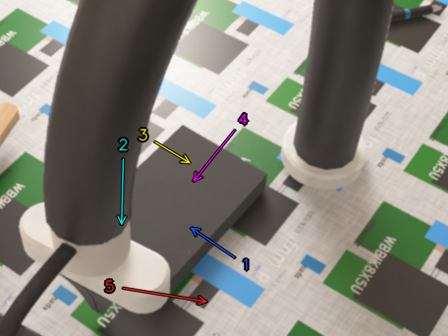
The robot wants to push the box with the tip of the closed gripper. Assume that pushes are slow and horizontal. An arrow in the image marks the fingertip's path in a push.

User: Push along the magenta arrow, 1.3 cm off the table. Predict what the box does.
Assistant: It slides along with almost no turn.
